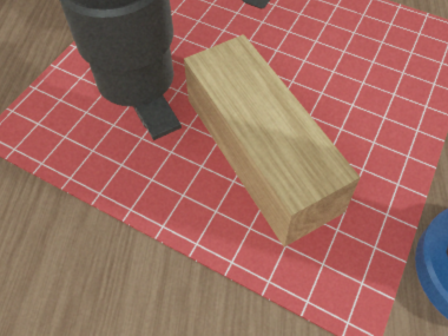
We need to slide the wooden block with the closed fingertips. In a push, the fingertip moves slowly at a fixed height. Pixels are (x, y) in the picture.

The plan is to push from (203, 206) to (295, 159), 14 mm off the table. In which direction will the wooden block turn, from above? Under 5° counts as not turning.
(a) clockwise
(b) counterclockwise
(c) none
b

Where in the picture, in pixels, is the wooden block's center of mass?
(262, 133)

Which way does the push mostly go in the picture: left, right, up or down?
right
